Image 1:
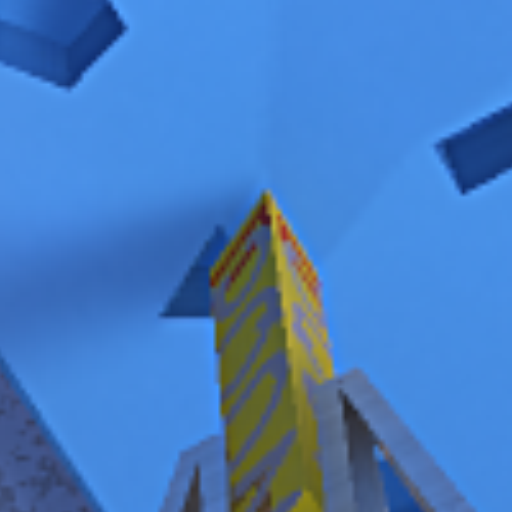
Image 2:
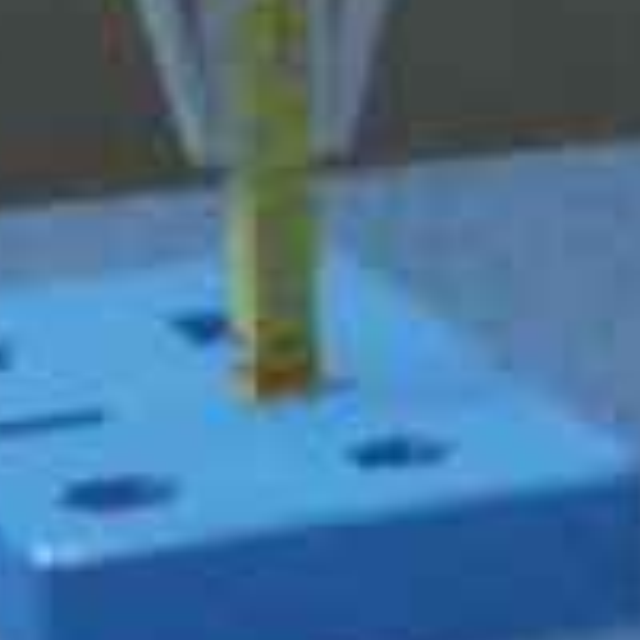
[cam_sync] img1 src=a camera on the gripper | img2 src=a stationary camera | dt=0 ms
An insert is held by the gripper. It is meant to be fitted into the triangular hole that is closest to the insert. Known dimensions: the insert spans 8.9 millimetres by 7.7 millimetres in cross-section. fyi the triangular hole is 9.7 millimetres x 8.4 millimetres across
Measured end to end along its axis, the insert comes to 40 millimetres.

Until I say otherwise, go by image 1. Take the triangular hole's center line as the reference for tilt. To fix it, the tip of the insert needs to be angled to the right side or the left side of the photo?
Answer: It needs to be angled to the left side.
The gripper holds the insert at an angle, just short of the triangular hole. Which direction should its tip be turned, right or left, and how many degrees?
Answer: Left, 2 degrees
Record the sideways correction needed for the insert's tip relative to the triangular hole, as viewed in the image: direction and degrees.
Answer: Left, 2°
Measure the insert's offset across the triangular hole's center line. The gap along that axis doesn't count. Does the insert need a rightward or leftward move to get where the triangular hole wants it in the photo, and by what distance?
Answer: Leftward, 4.4 mm
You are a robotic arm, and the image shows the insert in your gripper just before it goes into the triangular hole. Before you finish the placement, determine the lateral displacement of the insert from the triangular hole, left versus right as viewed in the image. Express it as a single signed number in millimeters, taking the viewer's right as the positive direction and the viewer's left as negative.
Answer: +4.4 mm
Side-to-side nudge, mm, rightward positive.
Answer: -4.4 mm
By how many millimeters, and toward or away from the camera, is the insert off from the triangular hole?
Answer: 3.5 mm toward the camera.
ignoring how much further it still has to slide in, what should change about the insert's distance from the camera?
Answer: make it farther
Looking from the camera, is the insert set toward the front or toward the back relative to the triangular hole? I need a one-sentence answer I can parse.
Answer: It is set toward the front.
